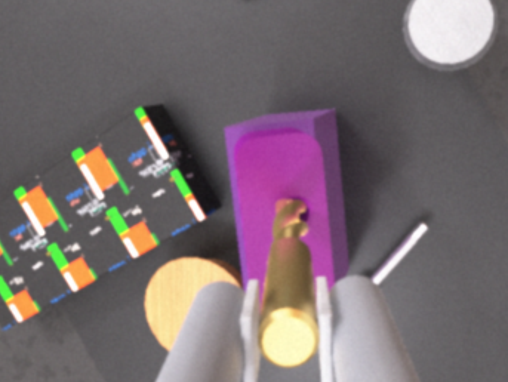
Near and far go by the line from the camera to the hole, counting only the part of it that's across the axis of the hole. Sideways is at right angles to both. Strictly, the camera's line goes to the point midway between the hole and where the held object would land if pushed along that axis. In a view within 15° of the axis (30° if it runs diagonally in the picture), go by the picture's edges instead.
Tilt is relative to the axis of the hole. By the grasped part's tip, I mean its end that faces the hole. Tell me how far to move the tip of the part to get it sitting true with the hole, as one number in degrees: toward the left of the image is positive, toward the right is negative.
7°

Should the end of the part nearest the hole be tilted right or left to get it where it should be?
left

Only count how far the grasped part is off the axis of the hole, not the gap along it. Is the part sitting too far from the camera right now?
No

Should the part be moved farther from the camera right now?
Yes
